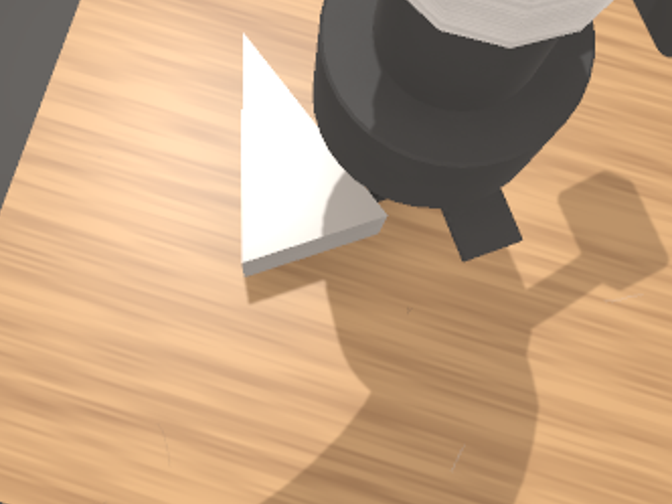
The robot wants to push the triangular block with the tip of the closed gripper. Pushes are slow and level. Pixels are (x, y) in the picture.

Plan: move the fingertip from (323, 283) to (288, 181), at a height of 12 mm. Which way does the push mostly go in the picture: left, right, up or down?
up

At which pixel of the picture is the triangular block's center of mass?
(289, 179)

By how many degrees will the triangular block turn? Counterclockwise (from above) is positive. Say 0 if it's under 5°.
0
